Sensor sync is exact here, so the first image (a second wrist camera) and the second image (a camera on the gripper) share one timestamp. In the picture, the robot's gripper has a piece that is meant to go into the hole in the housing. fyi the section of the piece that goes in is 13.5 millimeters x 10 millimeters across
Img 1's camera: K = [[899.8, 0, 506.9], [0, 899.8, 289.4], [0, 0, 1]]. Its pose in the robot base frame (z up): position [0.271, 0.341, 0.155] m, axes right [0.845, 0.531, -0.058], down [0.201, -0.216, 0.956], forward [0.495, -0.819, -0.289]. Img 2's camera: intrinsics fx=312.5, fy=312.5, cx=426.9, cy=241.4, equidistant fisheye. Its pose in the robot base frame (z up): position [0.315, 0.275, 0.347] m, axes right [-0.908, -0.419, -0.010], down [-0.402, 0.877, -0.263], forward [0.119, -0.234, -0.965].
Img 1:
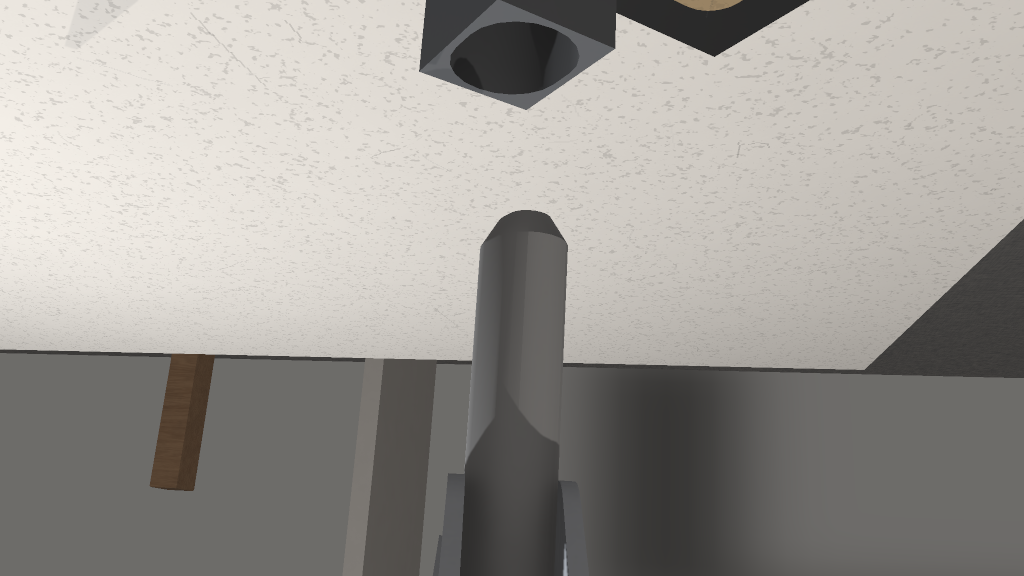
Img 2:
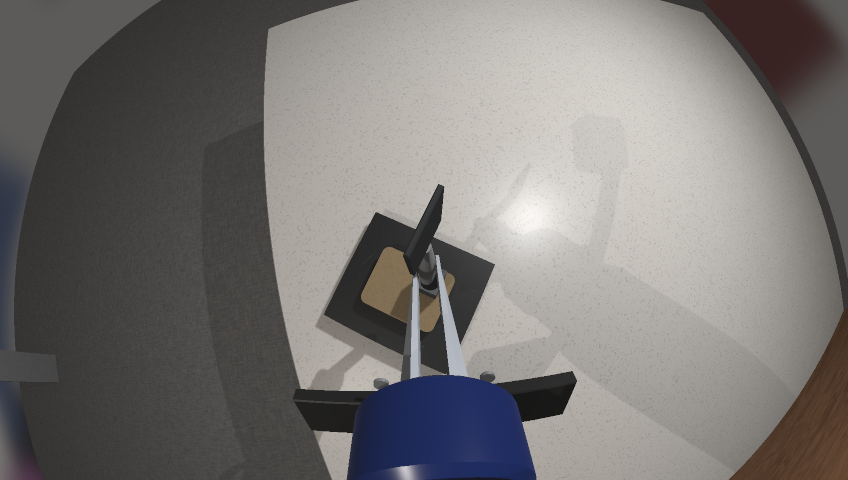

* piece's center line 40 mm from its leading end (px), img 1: (507, 519)
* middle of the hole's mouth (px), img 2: (431, 278)
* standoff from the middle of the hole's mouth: 26 mm
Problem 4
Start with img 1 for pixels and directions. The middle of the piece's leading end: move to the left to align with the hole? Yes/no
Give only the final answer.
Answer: yes
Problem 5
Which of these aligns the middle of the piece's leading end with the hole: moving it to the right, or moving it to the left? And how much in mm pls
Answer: left, 3 mm
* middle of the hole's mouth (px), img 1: (513, 60)
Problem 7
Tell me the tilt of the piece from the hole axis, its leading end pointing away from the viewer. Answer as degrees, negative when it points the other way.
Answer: 0
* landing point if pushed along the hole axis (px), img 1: (534, 52)
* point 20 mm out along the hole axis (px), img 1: (505, 184)
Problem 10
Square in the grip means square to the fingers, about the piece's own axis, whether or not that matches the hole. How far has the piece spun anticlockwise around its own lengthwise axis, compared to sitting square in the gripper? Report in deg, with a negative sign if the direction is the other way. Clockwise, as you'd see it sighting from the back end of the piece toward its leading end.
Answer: -28
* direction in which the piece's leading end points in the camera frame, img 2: [0.01, 0.26, 0.96]
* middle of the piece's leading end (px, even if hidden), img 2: (427, 277)
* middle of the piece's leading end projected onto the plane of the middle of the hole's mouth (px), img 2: (427, 281)
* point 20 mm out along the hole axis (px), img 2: (431, 274)
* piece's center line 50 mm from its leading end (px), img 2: (426, 264)
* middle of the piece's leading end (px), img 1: (524, 220)
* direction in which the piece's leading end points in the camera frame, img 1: [0.06, -0.96, 0.29]
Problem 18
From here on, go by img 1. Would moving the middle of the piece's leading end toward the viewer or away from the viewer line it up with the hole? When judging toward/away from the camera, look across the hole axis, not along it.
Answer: away
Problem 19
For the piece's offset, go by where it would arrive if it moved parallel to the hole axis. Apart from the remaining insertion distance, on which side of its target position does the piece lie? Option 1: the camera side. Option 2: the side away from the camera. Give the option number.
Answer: 1
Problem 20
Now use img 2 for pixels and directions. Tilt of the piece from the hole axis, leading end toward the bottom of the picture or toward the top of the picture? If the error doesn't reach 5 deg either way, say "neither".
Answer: neither
